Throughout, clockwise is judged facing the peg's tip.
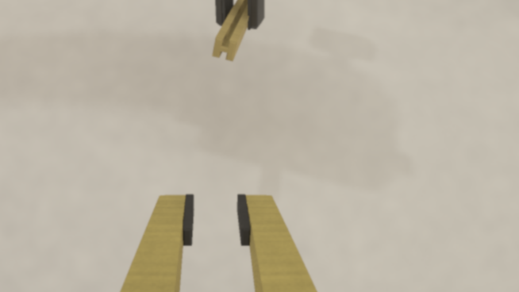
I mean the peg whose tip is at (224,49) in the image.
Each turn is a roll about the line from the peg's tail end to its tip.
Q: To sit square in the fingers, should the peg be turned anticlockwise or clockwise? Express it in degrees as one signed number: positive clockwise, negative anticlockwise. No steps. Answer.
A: -12.3
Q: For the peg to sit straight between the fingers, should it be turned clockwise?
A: no
